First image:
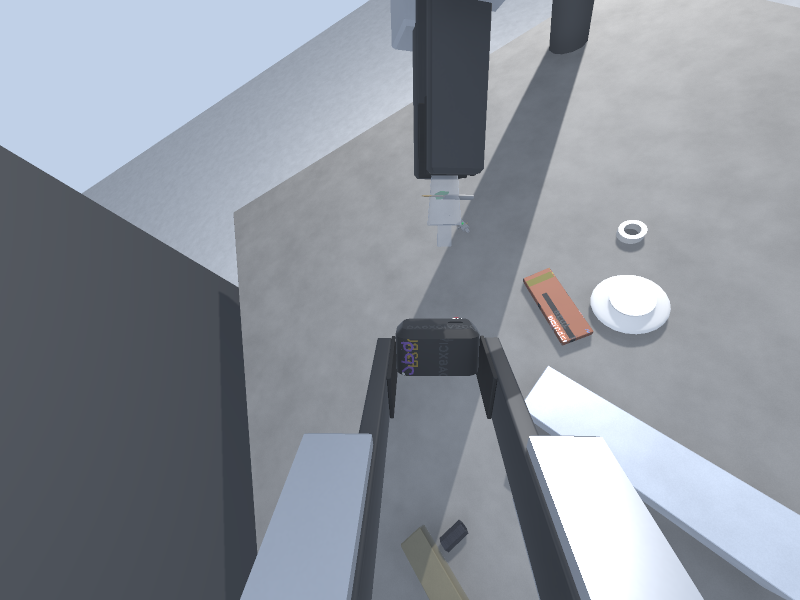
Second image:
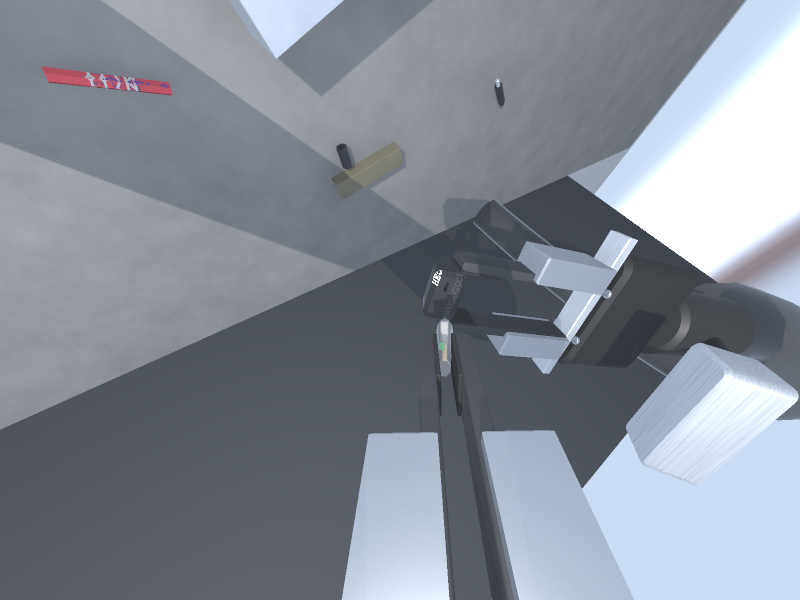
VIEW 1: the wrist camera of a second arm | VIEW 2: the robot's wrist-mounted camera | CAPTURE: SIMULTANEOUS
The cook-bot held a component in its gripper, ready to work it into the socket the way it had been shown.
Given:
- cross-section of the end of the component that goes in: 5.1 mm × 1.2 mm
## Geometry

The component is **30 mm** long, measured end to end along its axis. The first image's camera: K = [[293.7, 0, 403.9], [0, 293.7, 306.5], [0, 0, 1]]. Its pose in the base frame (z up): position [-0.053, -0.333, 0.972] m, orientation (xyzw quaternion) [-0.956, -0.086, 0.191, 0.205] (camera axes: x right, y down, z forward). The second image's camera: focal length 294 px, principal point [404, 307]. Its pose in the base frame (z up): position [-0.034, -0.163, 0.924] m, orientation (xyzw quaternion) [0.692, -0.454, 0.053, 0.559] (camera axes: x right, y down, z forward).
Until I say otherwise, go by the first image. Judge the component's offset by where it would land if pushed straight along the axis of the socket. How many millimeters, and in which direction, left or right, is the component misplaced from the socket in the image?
4.2 mm, left
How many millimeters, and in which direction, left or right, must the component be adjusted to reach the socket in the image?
4.2 mm, right
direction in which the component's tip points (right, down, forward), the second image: [0.12, -0.48, 0.87]
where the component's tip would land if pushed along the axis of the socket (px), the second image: [442, 293]
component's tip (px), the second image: [444, 322]
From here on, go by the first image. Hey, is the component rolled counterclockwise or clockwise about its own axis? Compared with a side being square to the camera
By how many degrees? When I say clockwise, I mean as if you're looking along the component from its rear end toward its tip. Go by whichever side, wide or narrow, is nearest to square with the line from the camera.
Hard to tell from this view: probably between 17.0° counterclockwise and 49.0° counterclockwise. A closer look or another angle would help.
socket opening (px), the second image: [446, 287]
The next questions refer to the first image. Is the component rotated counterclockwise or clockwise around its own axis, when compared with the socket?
counterclockwise
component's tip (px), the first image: [444, 246]
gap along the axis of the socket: 26.6 mm
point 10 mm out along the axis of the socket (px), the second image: [447, 296]
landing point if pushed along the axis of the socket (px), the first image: [443, 321]
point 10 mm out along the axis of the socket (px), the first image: [455, 295]
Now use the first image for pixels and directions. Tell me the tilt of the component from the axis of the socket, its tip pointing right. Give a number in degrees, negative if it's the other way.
+0.4
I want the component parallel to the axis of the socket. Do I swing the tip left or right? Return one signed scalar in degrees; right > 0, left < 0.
-0.4
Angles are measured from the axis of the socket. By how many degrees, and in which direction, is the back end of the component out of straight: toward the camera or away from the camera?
3.3°, away from the camera
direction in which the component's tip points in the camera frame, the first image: [0.02, 0.98, 0.20]
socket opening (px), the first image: [455, 322]
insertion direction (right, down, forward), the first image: [0.02, 0.97, 0.26]
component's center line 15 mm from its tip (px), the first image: [444, 199]
